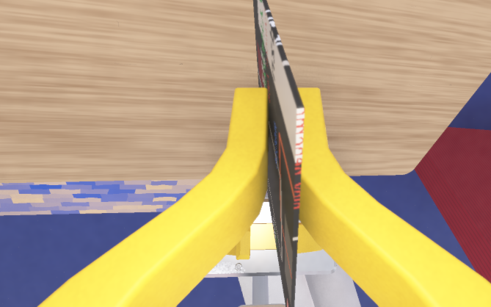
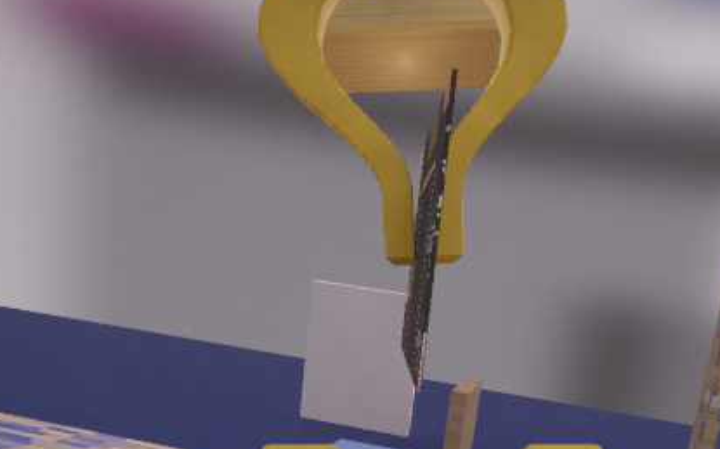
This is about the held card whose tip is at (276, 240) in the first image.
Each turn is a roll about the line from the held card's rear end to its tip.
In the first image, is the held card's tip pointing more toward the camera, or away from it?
Away
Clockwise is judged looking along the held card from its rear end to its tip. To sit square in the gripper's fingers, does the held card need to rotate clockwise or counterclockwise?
Clockwise
